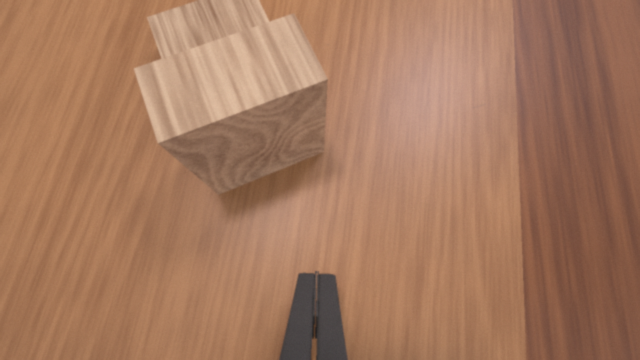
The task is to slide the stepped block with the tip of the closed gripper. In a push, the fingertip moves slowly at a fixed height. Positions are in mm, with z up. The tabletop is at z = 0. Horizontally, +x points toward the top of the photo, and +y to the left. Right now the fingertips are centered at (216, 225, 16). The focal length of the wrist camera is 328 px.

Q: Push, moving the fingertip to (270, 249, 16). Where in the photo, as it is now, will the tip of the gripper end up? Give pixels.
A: (259, 146)

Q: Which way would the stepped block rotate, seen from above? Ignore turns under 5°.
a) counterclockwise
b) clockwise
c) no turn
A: c
